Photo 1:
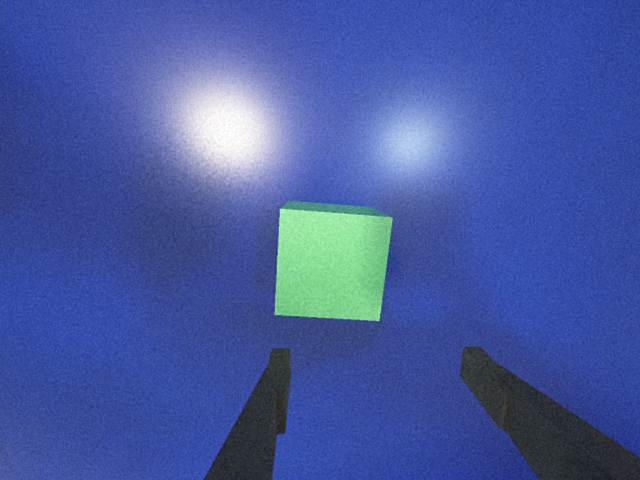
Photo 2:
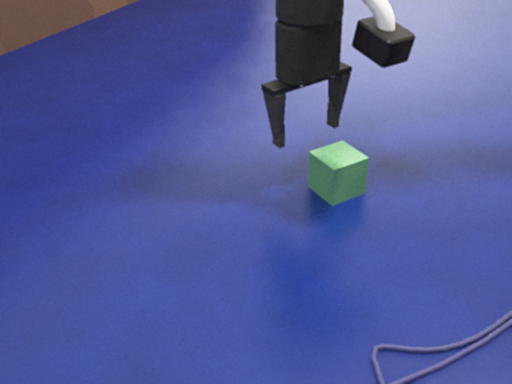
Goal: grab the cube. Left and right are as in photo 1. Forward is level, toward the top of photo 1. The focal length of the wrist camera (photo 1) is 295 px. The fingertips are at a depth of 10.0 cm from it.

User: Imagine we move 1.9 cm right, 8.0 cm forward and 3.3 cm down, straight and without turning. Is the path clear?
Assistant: No
